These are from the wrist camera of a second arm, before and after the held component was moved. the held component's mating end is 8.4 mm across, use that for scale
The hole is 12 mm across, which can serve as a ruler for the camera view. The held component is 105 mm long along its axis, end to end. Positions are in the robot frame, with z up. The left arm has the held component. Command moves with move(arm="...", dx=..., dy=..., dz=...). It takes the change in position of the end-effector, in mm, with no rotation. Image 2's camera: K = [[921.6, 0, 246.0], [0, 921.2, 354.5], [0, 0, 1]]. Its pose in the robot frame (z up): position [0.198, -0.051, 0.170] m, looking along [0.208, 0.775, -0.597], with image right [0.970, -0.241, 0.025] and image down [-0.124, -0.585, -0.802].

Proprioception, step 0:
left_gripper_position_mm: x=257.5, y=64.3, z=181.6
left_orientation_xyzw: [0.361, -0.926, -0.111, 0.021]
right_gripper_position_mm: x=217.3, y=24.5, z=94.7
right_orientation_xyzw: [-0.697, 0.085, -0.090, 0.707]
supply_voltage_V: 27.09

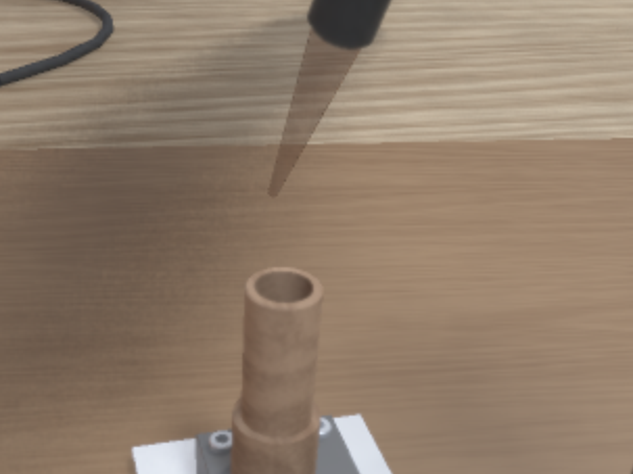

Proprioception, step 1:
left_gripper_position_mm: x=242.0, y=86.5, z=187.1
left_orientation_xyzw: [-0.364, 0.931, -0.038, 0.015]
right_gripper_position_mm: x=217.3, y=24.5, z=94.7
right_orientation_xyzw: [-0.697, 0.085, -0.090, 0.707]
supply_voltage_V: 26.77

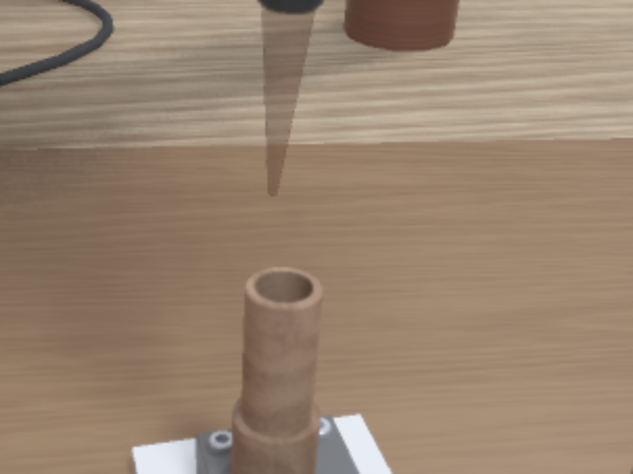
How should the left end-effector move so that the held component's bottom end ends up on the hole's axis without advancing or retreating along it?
move(arm="left", dx=5.9, dy=8.8, dz=0.0)

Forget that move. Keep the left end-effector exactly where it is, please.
move(arm="left", dx=0.0, dy=0.0, dz=0.0)
